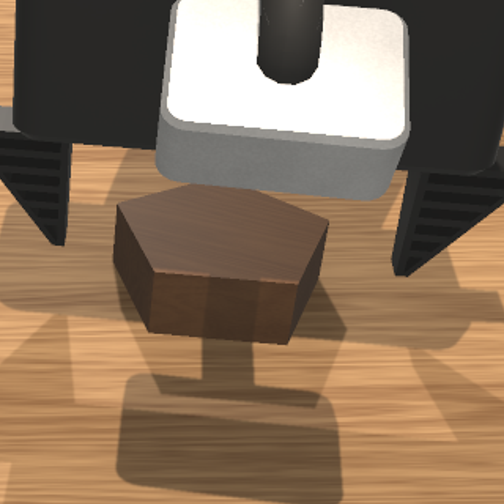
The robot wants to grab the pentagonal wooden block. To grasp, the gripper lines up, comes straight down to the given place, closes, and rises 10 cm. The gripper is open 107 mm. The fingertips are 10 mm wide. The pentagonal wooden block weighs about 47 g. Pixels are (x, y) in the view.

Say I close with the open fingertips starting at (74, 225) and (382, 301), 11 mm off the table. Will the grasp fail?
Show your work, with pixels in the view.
Way in: clear.
The fingers overlap it by 12 mm from their tips.
Width at the pads: 67 mm
Once gripped, the pads press on it head-on.
Weight: about 47 g
Center of mass: (219, 258), 4 mm horizontally from the middle of where it's gripped
The pads can hold that.
Answer: No.
